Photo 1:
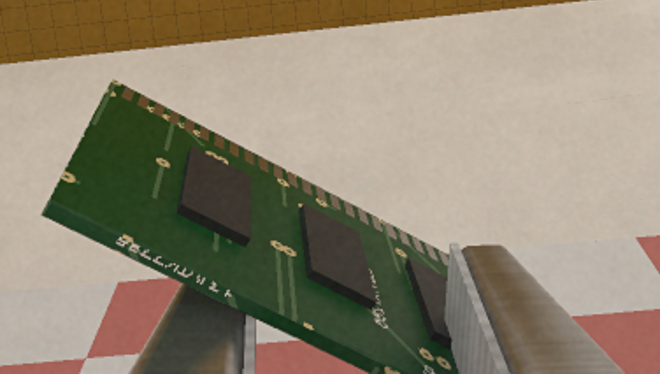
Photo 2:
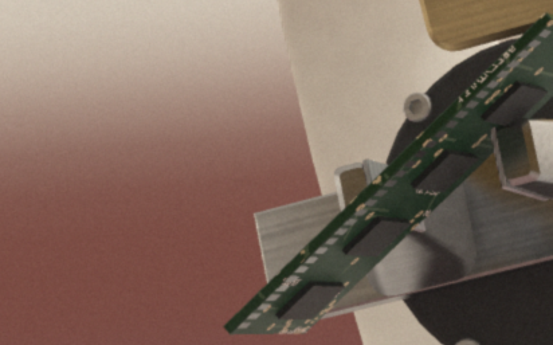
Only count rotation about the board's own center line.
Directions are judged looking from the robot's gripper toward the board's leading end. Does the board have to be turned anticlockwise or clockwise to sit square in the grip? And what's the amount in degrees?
anticlockwise, 29.5°
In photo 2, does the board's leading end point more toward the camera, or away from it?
toward
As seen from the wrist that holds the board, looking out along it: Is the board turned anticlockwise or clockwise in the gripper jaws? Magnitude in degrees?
clockwise, 29.5°
